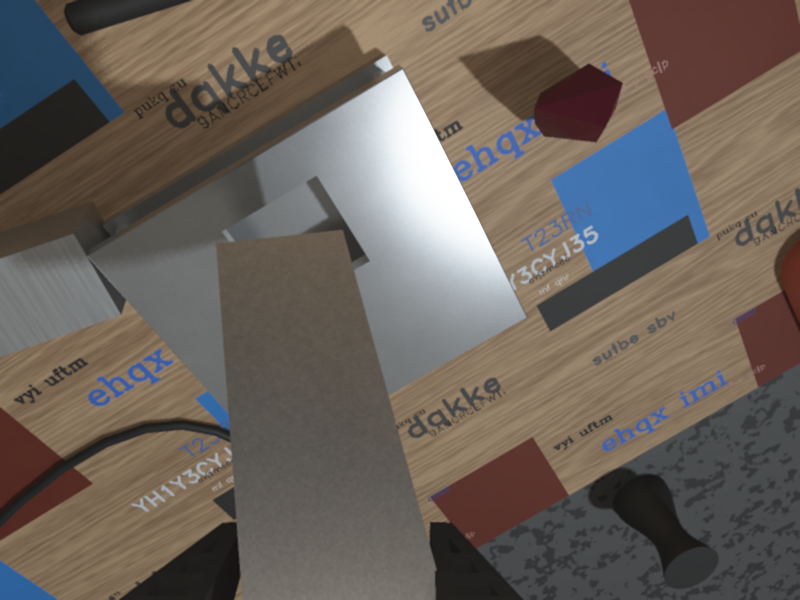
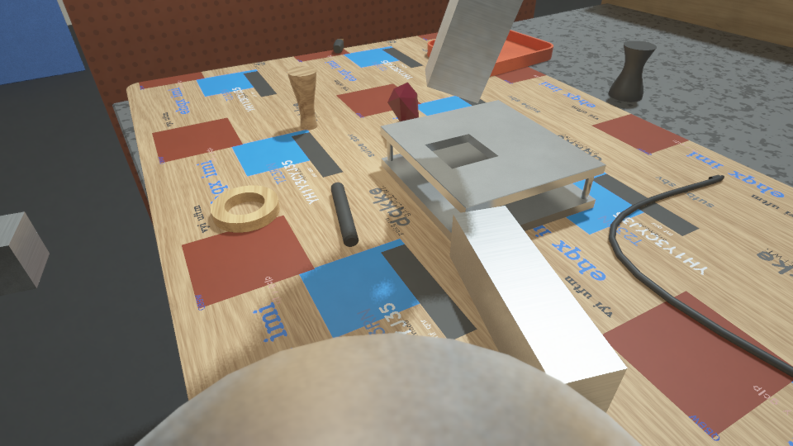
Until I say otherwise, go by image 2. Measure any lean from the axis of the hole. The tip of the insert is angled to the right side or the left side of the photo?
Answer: It is angled to the left side.
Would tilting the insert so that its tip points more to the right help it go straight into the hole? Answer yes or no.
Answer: yes
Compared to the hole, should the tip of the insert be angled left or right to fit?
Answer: Right.
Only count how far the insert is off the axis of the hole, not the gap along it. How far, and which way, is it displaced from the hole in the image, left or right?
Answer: 10 mm left
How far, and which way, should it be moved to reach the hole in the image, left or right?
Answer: 10 mm right
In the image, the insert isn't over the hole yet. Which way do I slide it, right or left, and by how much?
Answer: Right, 10 mm
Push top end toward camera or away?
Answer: toward
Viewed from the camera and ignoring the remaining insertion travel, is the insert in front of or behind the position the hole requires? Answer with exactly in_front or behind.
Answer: in_front
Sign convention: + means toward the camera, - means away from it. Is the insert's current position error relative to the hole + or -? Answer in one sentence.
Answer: The error is +.
